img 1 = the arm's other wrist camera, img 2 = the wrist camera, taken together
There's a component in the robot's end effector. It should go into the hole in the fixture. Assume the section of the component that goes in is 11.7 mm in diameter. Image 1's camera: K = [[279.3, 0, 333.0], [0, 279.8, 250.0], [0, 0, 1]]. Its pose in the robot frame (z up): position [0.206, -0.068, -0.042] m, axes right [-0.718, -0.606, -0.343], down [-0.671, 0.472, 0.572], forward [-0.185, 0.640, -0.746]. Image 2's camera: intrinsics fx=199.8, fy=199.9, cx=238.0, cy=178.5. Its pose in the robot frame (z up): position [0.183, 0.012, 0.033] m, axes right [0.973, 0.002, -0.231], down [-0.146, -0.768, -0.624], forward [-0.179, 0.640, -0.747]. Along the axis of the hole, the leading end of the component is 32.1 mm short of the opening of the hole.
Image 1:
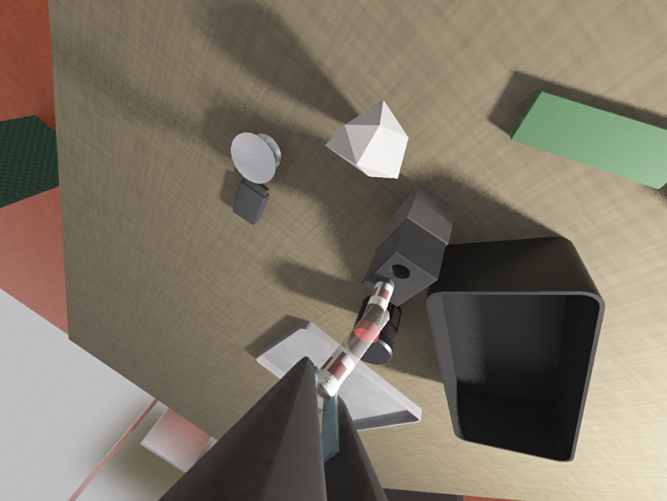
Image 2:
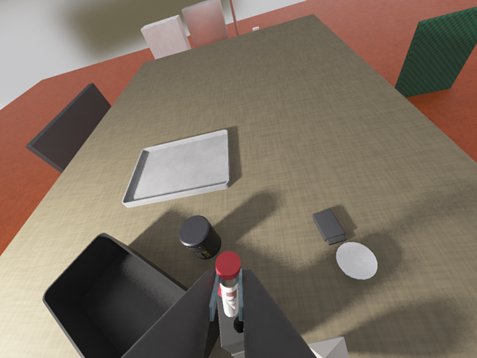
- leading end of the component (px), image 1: (380, 311)
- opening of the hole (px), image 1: (399, 271)
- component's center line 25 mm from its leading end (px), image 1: (357, 341)
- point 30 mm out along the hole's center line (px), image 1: (386, 308)
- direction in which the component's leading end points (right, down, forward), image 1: [0.59, -0.48, 0.65]
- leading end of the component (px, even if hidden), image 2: (231, 308)
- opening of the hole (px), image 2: (240, 323)
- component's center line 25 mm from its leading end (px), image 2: (230, 297)
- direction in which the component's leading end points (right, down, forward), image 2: [0.00, 0.76, 0.65]
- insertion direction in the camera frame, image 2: [0.26, 0.72, 0.64]
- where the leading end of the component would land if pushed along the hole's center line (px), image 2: (241, 319)
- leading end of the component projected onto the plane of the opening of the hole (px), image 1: (395, 272)
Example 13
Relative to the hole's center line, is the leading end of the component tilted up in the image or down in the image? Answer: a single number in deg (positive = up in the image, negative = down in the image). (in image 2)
-1
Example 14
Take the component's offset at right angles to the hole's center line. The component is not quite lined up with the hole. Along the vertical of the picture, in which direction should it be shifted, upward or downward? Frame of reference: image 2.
Downward
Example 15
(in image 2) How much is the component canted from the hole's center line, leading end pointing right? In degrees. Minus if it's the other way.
-15
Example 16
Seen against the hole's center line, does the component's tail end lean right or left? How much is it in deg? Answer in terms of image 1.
13 deg left
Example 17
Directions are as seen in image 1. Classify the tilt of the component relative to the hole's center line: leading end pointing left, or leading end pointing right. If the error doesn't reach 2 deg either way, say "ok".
right
